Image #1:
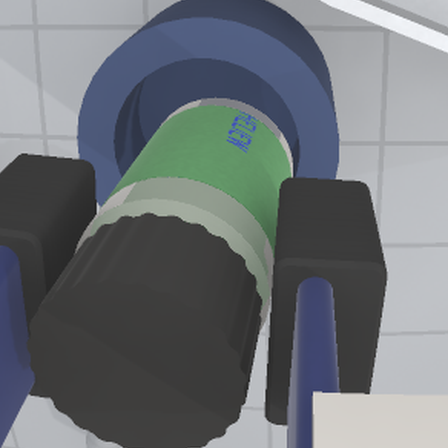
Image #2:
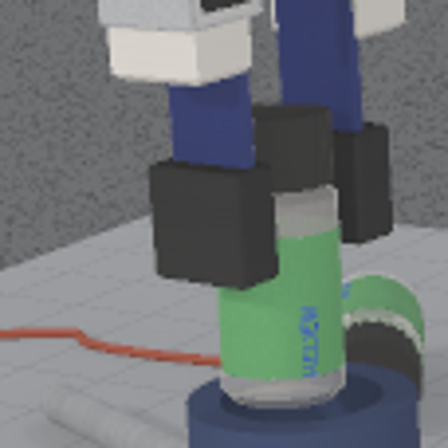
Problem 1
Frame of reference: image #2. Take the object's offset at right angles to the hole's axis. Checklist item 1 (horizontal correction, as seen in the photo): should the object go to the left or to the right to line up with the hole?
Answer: Right

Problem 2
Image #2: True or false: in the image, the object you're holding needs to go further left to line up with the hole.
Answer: False

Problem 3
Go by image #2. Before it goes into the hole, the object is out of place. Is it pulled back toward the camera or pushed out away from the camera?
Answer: Pulled back

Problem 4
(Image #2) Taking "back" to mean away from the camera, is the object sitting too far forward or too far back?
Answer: too far forward

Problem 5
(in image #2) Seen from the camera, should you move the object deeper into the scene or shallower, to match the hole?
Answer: Deeper

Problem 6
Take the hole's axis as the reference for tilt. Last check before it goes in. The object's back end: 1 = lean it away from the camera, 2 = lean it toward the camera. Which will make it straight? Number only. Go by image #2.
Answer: 2

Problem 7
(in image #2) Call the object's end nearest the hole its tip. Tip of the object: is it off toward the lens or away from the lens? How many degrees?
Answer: Toward the lens, 3°

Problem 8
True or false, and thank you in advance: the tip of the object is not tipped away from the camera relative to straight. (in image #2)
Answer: True
